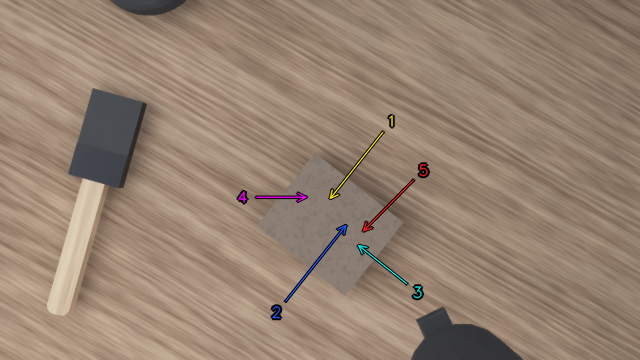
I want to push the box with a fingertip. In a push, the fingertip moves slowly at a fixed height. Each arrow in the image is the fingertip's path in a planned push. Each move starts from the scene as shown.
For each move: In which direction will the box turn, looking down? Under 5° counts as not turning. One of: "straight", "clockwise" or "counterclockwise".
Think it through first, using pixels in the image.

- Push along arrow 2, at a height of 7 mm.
Center of mass: [329, 223]
Path: [285, 301] to [345, 225]
Looking along the push, its line passes 11 mm right of the center of mass.
Pushing on the right turns it counterclockwise.
Answer: counterclockwise

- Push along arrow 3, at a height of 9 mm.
Center of mass: [329, 223]
Path: [406, 283] to [358, 245]
The line of the push goes through the center of mass.
That leaves almost no lever to turn it.
Answer: straight
